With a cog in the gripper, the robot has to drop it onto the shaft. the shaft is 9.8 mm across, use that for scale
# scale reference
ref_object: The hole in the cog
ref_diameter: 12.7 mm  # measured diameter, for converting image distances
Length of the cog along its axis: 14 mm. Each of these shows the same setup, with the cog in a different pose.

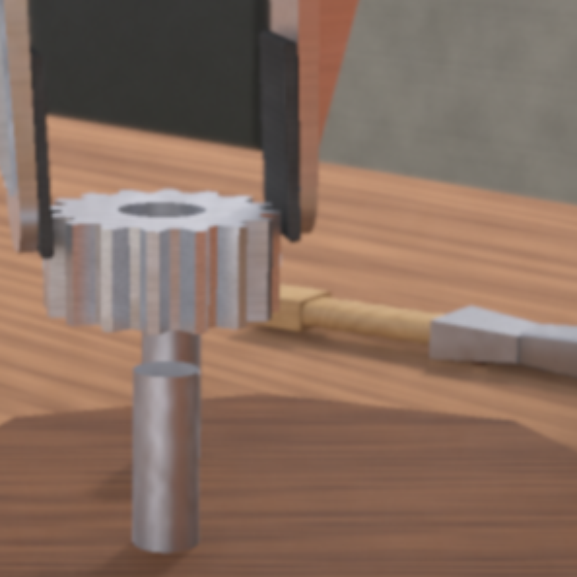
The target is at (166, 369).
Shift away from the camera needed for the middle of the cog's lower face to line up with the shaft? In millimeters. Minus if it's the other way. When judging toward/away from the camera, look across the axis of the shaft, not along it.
-0.6
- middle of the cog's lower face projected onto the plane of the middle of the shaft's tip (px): (161, 368)
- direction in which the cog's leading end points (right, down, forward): [-0.02, 0.95, 0.31]
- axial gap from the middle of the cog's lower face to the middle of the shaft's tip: 8.9 mm

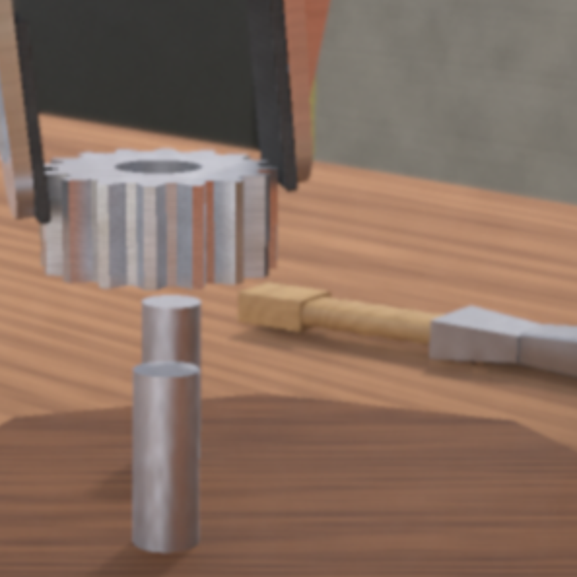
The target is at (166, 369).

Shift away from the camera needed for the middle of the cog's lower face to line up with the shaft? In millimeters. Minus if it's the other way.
-1.7
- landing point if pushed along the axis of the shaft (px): (159, 366)
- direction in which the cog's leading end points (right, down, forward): [-0.01, 0.95, 0.31]
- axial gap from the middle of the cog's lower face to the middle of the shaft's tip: 14.9 mm

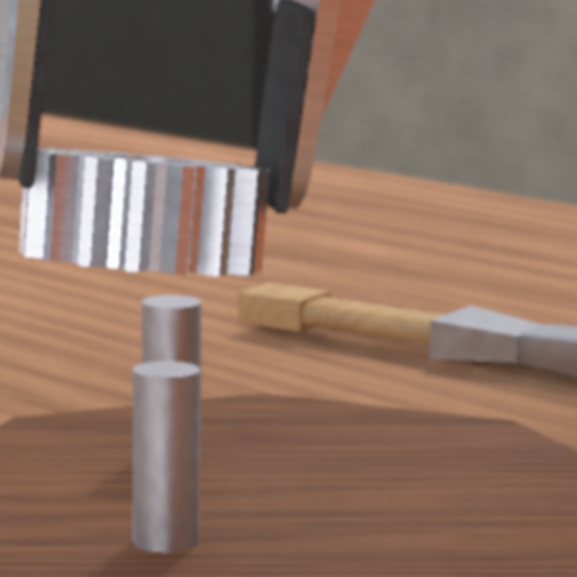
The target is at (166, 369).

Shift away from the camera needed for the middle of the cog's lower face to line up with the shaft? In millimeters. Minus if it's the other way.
6.6
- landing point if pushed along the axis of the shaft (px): (141, 380)
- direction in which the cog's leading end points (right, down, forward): [-0.08, 0.98, 0.19]
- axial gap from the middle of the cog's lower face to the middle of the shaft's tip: 17.1 mm

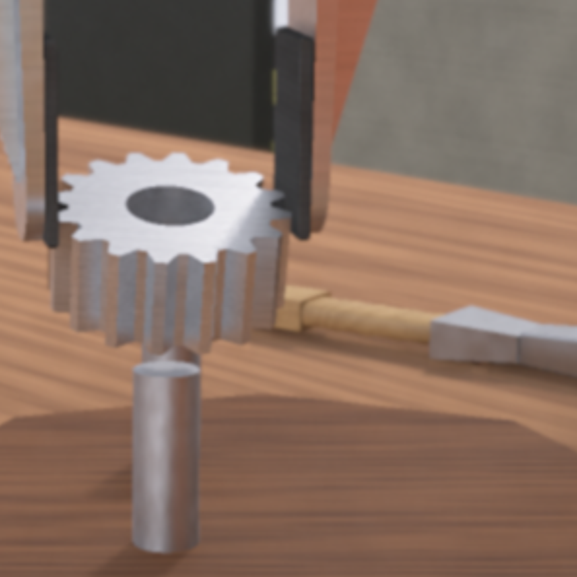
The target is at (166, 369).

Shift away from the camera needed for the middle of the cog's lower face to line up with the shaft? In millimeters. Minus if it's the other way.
1.1
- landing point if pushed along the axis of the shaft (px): (166, 371)
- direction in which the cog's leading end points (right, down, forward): [-0.07, 0.82, 0.57]
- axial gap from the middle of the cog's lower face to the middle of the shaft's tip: 11.2 mm

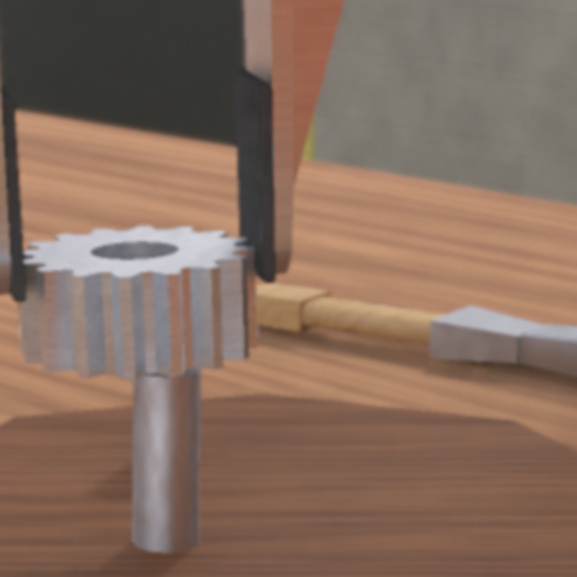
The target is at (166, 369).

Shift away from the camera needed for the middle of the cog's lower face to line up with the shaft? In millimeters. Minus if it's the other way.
2.9
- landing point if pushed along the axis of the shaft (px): (139, 374)
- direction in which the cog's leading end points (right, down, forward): [0.03, 0.94, 0.33]
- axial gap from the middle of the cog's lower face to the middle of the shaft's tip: 3.7 mm

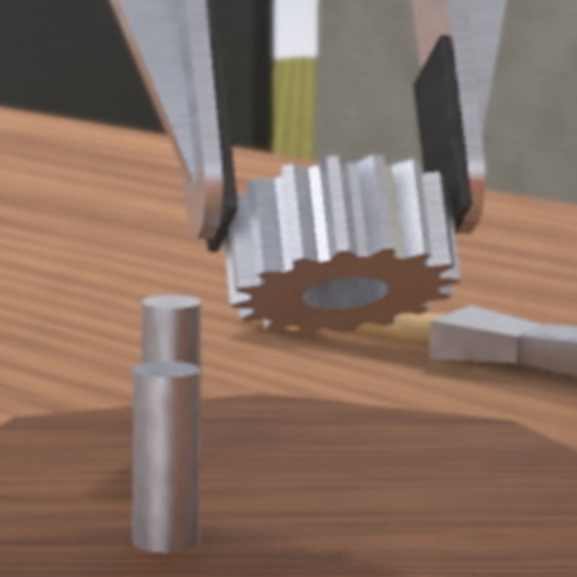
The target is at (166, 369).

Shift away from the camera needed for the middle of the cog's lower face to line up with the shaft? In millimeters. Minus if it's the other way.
-7.6
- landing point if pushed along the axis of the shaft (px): (343, 359)
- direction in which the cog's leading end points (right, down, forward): [0.10, 0.96, -0.25]
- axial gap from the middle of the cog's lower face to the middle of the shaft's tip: 10.0 mm
